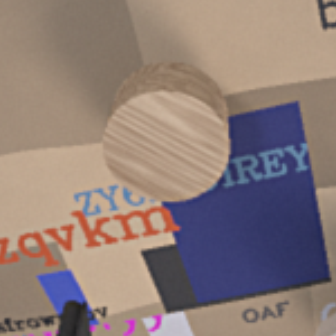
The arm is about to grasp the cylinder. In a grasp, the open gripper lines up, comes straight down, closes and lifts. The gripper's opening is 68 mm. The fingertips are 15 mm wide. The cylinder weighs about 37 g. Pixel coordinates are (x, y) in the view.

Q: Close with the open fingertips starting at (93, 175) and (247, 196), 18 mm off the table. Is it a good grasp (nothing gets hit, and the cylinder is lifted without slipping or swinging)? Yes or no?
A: No
